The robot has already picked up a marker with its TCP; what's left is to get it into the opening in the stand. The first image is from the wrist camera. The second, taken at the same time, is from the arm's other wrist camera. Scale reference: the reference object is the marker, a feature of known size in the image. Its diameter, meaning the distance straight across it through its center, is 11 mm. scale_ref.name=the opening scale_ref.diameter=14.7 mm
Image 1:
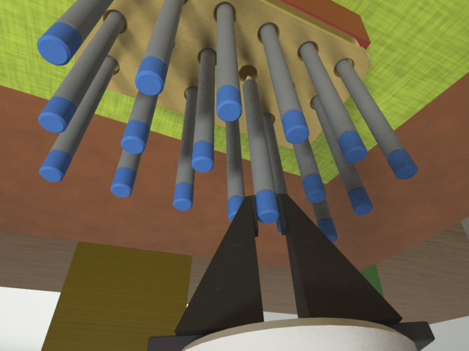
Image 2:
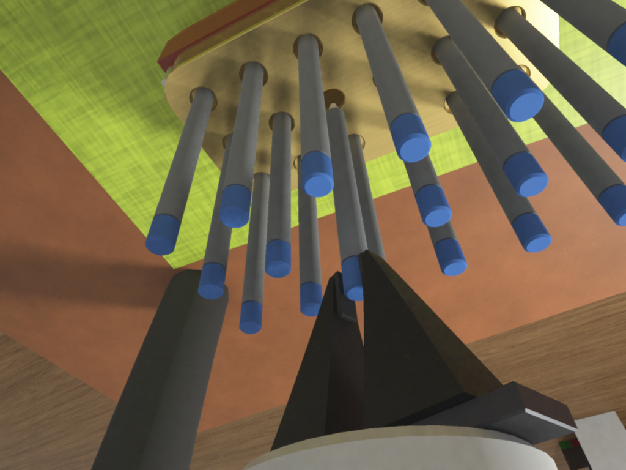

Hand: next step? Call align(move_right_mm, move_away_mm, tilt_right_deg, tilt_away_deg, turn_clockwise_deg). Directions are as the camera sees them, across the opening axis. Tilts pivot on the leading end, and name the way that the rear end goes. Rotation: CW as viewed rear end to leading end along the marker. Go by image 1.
align(0.0, 0.0, 0, 0, 0)
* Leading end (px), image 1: (248, 75)
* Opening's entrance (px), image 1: (248, 74)
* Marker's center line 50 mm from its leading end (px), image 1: (253, 111)
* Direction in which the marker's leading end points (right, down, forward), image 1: [-0.04, -0.72, 0.69]
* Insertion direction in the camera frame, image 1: [-0.04, -0.72, 0.69]
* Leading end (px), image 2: (332, 102)
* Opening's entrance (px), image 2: (332, 100)
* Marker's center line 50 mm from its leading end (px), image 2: (339, 151)
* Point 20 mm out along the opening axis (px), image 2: (334, 118)
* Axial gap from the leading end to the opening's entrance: 1.6 mm
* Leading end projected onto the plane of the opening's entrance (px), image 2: (332, 101)
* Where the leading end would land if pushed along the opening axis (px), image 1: (248, 74)
